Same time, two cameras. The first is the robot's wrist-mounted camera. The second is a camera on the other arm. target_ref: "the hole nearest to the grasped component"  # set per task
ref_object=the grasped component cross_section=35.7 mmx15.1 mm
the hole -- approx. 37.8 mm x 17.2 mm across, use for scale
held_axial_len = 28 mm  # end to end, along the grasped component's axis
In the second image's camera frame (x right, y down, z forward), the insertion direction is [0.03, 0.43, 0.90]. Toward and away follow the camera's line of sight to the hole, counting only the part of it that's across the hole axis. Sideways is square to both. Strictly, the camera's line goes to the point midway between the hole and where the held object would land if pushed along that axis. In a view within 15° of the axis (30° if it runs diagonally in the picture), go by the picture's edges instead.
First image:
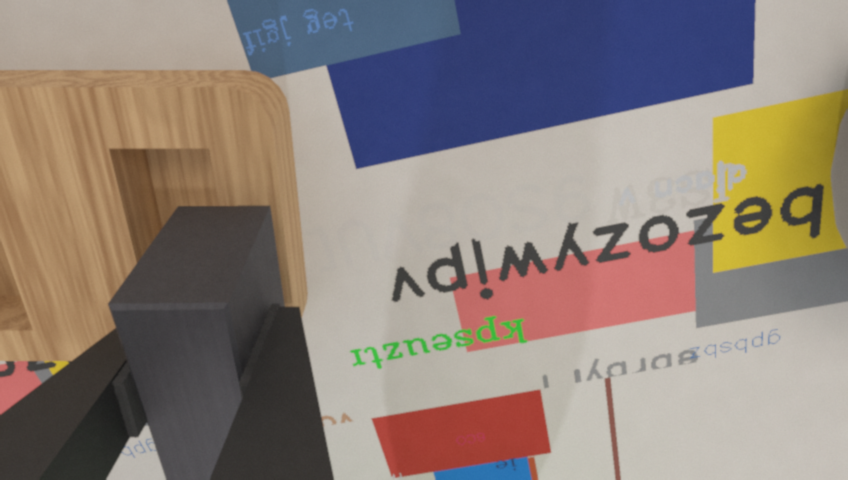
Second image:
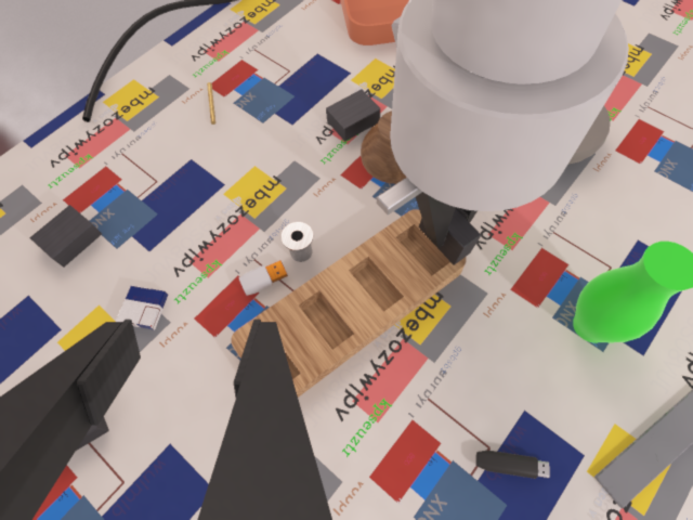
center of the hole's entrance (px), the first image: [178, 246]
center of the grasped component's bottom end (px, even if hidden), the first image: [241, 292]
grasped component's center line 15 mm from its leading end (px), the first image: [218, 347]
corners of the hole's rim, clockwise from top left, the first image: [108, 148], [208, 148], [239, 330], [153, 330]
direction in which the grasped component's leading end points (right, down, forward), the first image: [-0.02, -0.51, 0.86]
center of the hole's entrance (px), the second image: [422, 249]
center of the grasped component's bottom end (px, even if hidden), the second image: [443, 240]
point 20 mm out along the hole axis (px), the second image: [426, 234]
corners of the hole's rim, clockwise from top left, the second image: [395, 237], [414, 224], [451, 261], [431, 276]
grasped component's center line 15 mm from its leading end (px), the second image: [448, 230]
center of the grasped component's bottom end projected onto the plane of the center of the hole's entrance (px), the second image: [442, 245]
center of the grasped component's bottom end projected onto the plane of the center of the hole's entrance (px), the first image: [251, 273]

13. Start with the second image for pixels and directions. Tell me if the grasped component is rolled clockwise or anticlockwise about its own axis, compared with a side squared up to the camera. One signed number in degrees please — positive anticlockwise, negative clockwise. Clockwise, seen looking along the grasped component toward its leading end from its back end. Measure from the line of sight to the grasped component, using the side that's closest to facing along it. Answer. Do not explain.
-26.2

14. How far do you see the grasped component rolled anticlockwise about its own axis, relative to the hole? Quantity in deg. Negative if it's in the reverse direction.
0.0

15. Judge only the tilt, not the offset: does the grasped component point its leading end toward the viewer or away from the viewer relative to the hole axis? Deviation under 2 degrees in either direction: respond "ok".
ok

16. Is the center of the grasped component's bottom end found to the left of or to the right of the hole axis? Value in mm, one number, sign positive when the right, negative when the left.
12.1

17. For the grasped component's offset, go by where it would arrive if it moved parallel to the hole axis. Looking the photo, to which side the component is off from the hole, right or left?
Right

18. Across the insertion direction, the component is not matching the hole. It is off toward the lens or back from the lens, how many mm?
Back from the lens, 7.0 mm.

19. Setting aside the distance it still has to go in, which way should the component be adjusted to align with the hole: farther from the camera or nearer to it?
Nearer

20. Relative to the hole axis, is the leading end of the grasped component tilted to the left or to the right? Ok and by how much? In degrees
3.8 degrees left

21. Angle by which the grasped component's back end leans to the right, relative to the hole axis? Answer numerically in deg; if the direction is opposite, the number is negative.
3.8

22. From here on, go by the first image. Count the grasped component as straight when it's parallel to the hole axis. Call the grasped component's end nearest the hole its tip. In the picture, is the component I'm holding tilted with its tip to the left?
Yes

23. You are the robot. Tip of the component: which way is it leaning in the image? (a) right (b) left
b
